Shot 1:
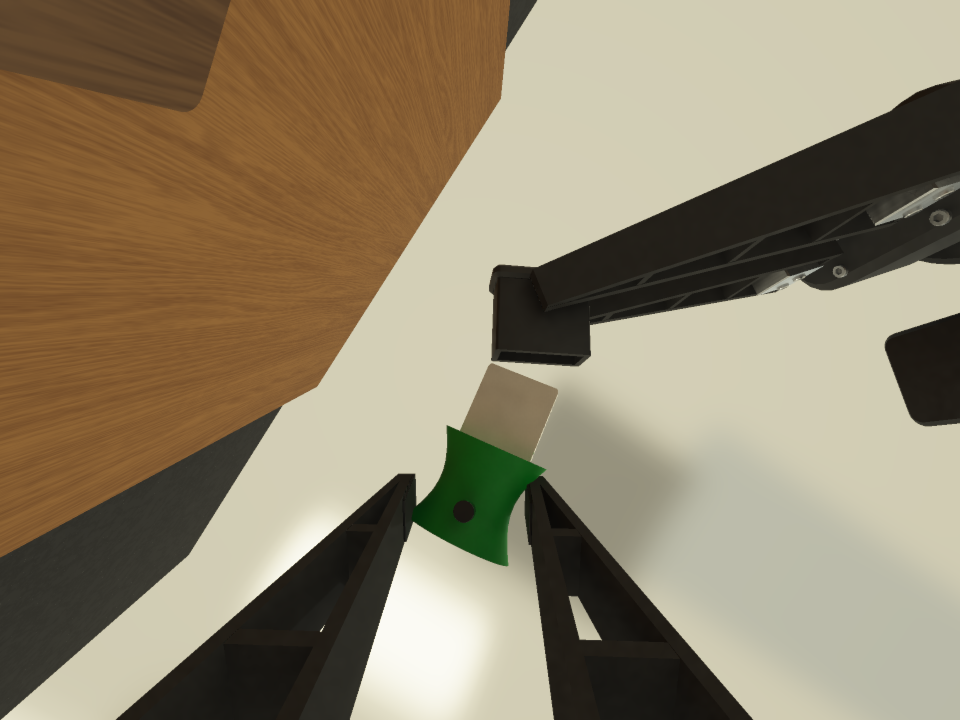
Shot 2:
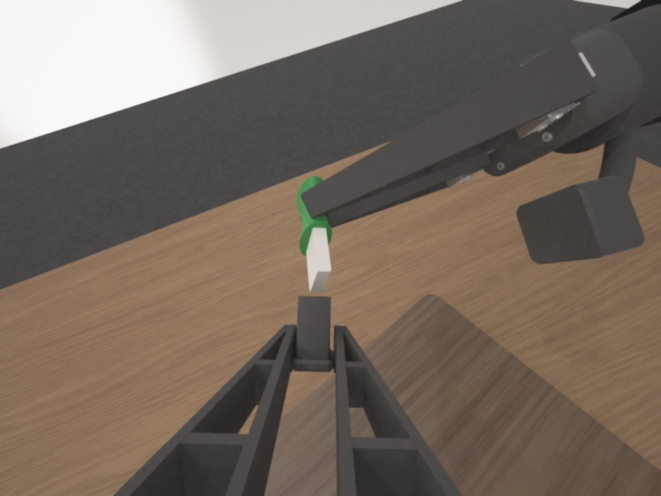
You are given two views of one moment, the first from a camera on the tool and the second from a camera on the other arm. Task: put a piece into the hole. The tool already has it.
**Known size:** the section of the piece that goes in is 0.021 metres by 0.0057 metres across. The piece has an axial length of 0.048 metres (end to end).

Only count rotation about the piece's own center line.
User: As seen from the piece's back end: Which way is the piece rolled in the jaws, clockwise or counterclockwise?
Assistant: Counterclockwise

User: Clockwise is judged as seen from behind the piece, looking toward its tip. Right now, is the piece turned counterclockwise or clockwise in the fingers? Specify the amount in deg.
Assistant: Counterclockwise, 8°

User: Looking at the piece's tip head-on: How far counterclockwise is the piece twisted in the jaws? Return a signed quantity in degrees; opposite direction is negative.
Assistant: -8

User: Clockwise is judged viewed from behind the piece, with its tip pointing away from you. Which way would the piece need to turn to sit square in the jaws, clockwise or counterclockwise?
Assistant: Clockwise

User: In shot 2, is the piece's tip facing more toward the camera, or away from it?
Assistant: Toward
